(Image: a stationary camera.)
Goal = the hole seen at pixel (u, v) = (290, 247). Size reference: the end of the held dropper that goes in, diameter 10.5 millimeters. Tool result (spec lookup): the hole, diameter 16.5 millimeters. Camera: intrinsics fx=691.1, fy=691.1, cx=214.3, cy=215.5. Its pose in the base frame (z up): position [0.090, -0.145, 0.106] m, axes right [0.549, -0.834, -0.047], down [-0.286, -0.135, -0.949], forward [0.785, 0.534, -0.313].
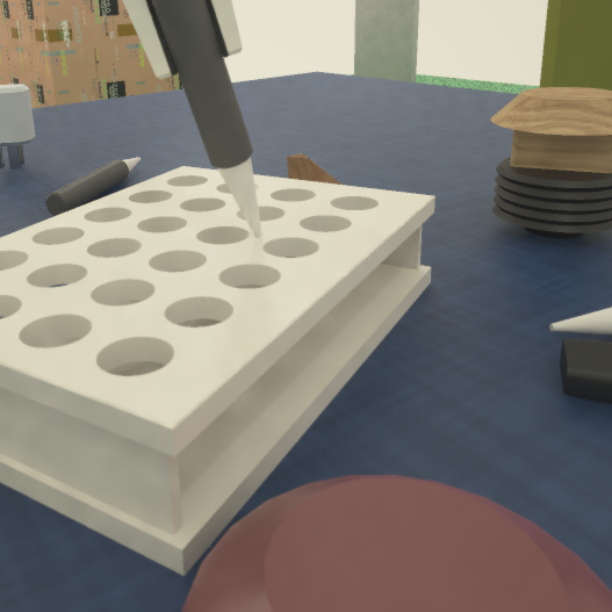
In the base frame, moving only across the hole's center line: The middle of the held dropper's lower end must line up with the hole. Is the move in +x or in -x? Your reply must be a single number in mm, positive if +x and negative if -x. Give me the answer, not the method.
-3.1

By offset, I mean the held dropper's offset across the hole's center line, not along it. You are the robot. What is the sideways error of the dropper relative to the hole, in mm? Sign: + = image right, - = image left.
-9.4 mm

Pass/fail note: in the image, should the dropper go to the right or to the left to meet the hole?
To the right

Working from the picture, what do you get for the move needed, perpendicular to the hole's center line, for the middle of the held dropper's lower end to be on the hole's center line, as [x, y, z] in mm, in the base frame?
[-3.1, -12.5, 0.0]

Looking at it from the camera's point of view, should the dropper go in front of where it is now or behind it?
front

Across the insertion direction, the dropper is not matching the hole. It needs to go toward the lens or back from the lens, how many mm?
Toward the lens, 8.8 mm.

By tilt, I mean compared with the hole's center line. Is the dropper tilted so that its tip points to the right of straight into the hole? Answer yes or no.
yes

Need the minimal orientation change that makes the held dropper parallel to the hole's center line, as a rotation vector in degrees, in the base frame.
[7, 18, 0]

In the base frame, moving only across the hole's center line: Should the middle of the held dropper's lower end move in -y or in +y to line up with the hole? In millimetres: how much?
12.5 mm -y

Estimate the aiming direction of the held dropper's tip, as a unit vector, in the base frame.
[0.30, -0.12, -0.95]

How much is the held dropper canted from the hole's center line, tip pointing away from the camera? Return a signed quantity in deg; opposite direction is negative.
12.3

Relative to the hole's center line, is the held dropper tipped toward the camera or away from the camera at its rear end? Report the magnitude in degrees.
12.3° toward
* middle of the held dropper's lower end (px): (259, 235)
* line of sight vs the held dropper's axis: 59.1°
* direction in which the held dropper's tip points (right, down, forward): [0.31, 0.83, 0.47]
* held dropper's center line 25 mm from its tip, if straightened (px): (256, 156)
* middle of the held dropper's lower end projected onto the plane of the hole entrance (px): (259, 237)
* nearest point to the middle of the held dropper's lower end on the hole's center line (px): (290, 245)
